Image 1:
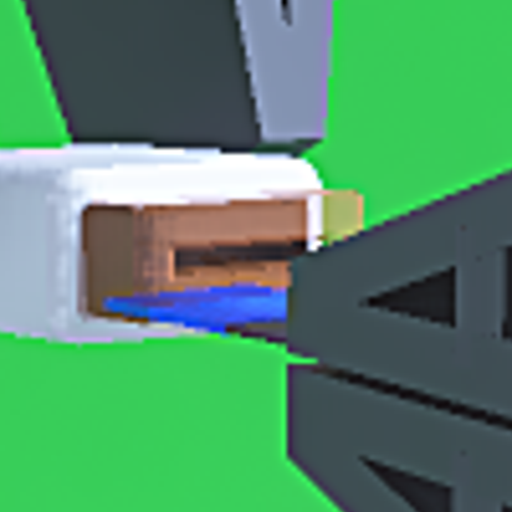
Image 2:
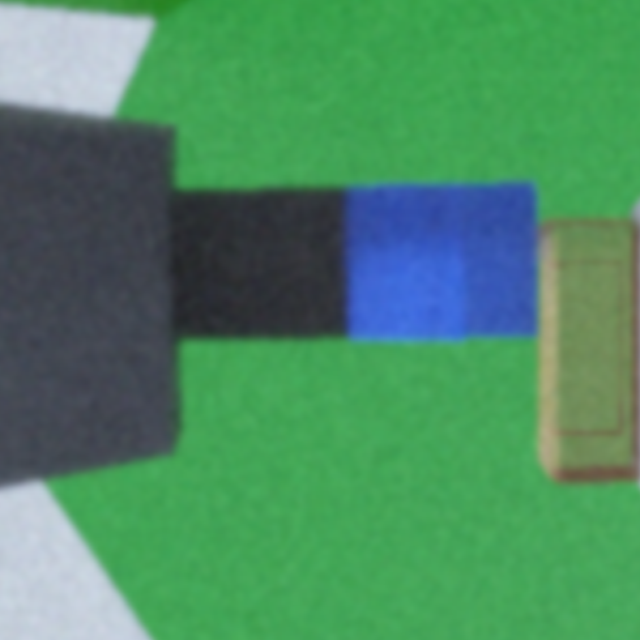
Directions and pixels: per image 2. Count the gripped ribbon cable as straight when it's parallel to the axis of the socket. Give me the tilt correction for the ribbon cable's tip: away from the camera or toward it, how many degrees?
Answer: Away from the camera, 2°
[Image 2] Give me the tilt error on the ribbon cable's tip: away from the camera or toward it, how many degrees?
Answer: Toward the camera, 2°
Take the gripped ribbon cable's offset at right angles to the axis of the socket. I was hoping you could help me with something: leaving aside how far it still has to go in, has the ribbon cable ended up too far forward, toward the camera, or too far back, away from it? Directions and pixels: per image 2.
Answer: back
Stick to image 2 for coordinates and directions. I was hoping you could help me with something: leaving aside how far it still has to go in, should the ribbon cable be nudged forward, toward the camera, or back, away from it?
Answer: forward
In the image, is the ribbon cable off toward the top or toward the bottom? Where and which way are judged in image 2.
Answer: Top
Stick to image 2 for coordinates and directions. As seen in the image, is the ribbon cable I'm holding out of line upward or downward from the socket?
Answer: upward
